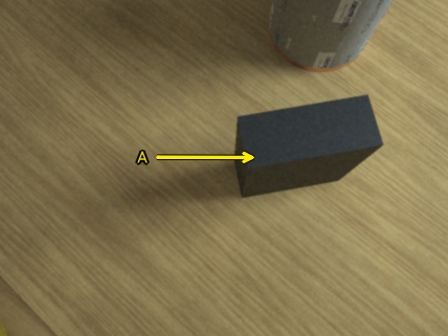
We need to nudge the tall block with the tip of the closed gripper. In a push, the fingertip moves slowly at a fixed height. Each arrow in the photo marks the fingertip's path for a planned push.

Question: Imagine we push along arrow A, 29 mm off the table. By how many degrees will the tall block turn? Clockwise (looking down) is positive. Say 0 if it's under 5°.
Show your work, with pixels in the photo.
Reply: The push goes from [157, 157] to [252, 157].
In the photo, it goes mostly right.
The center of mass is at [295, 153]. Projected to the push's height, it's at [293, 157].
The push's line passes through the center of mass.
Pushing right, through the center of mass, slides it with almost no turn.
Answer: 0
